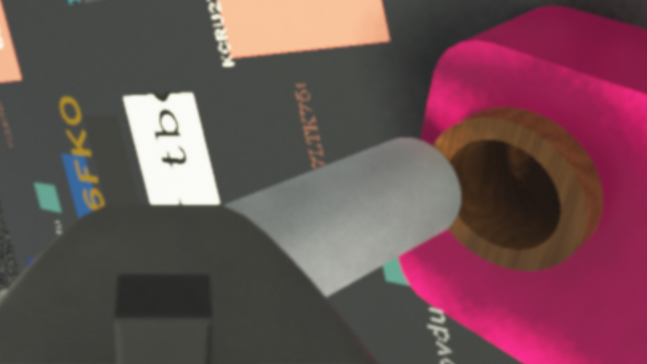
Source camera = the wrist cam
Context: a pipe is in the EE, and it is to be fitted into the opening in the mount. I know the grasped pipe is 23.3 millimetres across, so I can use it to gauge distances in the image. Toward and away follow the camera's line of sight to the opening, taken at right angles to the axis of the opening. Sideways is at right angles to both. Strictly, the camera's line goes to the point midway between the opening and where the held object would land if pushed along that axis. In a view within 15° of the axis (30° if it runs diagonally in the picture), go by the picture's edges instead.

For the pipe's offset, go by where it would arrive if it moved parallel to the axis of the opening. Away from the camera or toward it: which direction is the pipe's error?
Away from the camera.
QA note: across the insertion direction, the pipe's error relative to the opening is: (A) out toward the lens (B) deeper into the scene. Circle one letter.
B
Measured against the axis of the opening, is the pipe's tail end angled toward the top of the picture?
Yes
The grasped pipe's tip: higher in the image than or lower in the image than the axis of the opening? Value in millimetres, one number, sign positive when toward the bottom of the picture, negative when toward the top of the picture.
-11.5
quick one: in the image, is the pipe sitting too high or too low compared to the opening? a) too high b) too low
a
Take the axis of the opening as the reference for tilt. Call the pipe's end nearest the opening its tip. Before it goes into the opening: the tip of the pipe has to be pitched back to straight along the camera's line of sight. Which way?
Toward the lens
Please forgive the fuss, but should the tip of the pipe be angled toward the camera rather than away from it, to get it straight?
Yes
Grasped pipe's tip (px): (413, 186)
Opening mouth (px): (499, 194)
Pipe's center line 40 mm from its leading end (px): (300, 239)
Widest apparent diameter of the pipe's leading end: 105 px
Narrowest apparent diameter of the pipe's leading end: 81 px
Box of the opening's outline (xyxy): [446, 139, 560, 249]
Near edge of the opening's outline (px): (543, 167)
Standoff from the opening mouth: 1.3 mm
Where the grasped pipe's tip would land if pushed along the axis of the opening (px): (416, 184)
